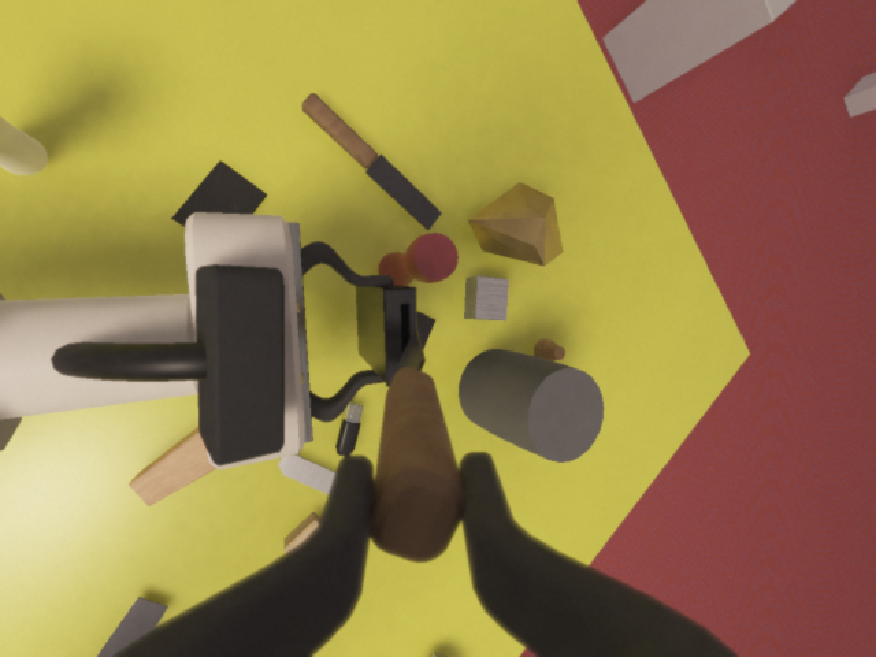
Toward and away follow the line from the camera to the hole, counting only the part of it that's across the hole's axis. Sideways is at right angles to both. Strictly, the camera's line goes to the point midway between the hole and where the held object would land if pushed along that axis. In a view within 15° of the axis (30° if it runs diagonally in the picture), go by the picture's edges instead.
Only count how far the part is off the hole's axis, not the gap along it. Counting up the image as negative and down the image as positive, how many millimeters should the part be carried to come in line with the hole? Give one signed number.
-8 mm
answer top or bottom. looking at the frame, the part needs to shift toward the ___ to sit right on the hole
top
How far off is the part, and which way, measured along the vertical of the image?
8 mm toward the bottom
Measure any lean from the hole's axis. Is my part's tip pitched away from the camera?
Yes.
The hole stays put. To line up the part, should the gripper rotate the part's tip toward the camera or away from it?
Rotate the tip 14.3° toward the camera.
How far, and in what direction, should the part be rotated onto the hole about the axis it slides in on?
25.8 degrees counterclockwise
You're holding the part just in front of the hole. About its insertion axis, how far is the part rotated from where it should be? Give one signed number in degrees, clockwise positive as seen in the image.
+25.8°
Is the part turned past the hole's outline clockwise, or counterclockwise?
clockwise
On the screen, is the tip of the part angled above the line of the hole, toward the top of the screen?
Yes
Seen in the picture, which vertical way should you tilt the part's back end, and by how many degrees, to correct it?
Up, 8.7°
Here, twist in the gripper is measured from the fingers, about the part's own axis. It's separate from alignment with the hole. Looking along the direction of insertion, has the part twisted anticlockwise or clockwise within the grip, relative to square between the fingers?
clockwise
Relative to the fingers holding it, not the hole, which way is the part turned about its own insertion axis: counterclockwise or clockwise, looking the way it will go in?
Clockwise
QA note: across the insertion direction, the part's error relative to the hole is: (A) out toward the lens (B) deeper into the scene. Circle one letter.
B
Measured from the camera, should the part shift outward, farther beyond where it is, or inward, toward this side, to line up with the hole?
Inward
